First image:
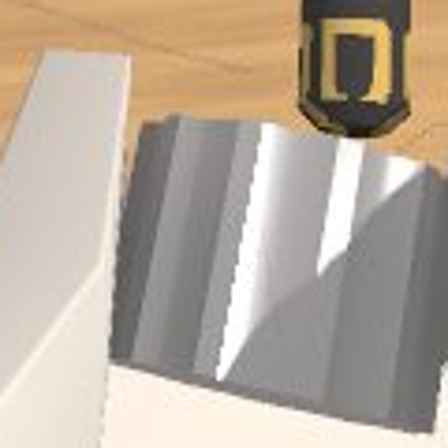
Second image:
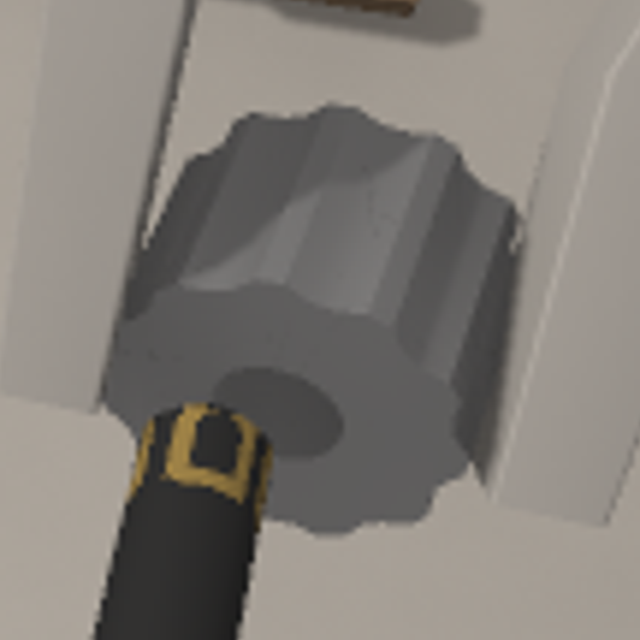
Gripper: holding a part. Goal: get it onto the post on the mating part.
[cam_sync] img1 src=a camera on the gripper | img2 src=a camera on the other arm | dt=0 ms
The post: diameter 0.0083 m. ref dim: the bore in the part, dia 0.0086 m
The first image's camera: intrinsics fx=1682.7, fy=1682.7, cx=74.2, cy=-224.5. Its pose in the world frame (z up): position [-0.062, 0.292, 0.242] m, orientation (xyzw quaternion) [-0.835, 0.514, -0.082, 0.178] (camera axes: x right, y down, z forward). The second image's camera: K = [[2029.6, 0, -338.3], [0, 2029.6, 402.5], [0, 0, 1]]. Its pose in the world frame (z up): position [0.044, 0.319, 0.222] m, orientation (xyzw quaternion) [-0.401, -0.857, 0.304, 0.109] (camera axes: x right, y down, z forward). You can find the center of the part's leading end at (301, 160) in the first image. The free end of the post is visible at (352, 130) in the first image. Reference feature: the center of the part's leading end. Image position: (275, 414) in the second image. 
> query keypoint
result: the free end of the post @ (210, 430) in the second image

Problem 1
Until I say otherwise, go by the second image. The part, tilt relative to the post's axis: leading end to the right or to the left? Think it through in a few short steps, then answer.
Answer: Leading end at (275, 414)
10 mm back along its center line: (317, 307)
If it were straight, that would be at (297, 301)
The difference has a component of 20.7 px to the right
At about 15.44 px/mm, that's 20.7 / 15.44 = 1.3 mm
Its tail end leans asin(1.3 / 10) = 7° that way, so its leading end points to the left
So: Left
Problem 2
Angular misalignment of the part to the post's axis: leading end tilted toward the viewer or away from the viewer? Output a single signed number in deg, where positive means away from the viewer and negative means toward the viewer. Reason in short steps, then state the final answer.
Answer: Leading end at (275, 414)
10 mm back along its center line: (317, 307)
If it were straight, that would be at (297, 301)
The difference has a component of 1.7 px away from the viewer
At about 9.93 px/mm, that's 1.7 / 9.93 = 0.2 mm
Its tail end leans asin(0.2 / 10) = 1° that way, so its leading end points toward the viewer
So: -1
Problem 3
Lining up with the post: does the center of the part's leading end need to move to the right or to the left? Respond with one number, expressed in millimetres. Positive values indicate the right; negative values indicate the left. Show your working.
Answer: Leading end at (275, 414), post at (210, 430)
Gap along the axis ≈ 2.5 mm
Pushed straight on, it lands at (269, 443)
Its miss has a component of 60.5 px to the right
Scale that way ≈ 16.11 px/mm
Offset = 60.5 / 16.11 = 3.8 mm
So: -3.8
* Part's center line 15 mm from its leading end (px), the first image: (264, 369)
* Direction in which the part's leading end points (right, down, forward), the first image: [0.22, -0.91, 0.35]
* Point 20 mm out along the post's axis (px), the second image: (258, 211)
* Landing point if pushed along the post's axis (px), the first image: (302, 127)
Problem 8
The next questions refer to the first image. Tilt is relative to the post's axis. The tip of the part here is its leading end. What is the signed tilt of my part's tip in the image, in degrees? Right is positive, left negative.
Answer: 8°
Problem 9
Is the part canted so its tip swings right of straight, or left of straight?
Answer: Right
